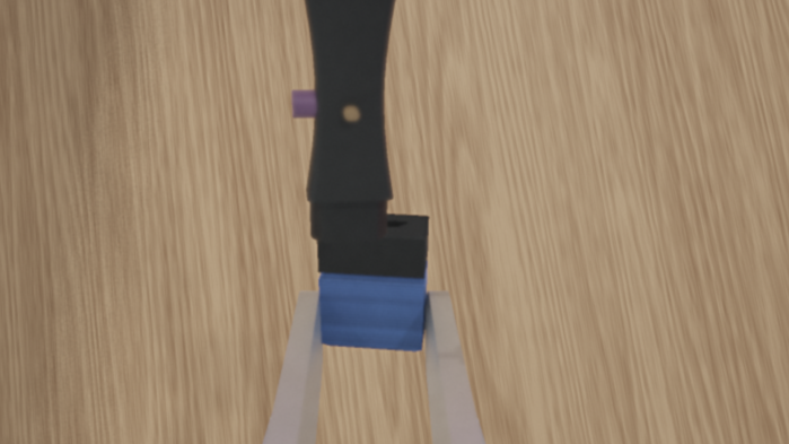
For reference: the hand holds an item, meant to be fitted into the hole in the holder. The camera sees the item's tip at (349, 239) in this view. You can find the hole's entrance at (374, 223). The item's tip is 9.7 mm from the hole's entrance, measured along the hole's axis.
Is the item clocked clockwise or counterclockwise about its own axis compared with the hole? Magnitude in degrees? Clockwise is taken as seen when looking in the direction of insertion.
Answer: counterclockwise, 14.0°
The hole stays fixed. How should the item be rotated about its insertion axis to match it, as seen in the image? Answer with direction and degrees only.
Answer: clockwise 14.0 degrees
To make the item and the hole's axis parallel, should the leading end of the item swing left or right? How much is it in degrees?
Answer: right, 0.9°
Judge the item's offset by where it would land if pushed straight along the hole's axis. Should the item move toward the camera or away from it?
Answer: away
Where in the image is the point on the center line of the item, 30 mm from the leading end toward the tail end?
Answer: (349, 15)
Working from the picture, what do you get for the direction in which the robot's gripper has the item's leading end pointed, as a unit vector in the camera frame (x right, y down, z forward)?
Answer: [-0.01, 0.88, 0.47]
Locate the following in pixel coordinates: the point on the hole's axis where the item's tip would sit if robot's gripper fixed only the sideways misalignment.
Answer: (374, 170)
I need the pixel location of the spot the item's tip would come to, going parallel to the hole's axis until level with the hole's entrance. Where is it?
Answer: (350, 299)
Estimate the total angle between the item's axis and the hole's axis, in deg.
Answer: 0.9°
